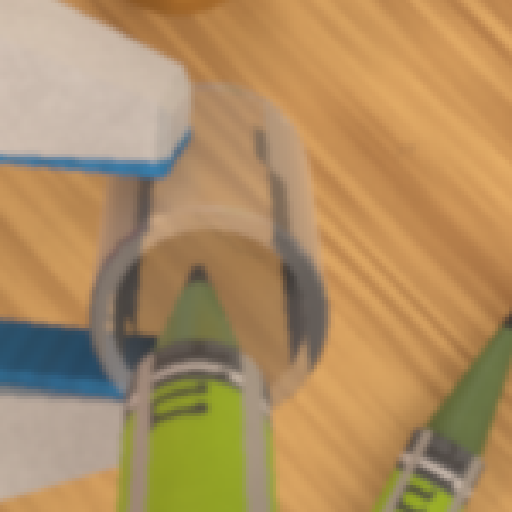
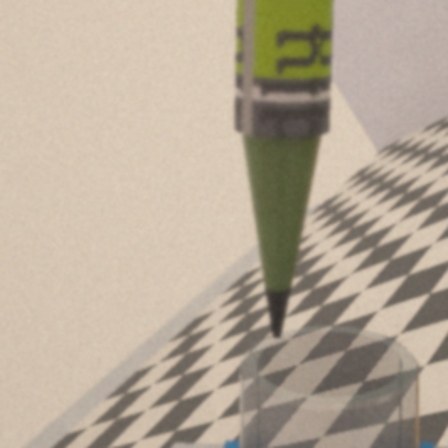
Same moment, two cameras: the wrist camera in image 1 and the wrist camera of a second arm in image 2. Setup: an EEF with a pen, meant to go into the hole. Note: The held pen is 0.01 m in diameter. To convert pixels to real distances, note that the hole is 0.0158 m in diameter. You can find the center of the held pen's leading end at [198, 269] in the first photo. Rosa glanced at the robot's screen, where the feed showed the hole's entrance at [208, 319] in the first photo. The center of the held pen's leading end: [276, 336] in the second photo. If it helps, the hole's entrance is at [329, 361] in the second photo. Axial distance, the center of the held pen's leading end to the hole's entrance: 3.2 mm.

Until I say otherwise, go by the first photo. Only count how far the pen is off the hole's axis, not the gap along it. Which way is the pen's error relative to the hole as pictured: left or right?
Left

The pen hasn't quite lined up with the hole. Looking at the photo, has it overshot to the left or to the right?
It has overshot to the left.

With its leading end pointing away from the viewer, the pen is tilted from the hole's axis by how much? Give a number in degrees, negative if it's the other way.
-2

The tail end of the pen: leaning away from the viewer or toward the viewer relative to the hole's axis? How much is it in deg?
2 degrees away

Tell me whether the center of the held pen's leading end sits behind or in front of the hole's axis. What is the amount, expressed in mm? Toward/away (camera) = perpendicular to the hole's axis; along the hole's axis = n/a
5.7 mm in front

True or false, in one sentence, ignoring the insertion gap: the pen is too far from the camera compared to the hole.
False, it is not too far from the camera.

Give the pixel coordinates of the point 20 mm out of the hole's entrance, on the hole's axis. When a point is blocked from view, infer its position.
[209, 434]

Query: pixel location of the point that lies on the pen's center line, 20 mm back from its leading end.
[197, 387]

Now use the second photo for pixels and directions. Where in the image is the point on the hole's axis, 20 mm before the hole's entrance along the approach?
[330, 180]

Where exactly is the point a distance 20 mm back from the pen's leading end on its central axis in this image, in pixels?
[281, 153]

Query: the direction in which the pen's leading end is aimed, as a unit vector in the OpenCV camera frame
[-0.03, 0.99, 0.11]

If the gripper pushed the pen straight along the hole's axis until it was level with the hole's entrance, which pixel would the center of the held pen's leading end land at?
[276, 364]

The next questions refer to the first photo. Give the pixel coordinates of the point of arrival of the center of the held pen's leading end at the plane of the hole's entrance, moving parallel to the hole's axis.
[198, 254]

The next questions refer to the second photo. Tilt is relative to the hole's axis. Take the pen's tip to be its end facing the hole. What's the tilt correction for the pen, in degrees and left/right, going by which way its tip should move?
2° right

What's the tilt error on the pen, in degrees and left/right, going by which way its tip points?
2° left
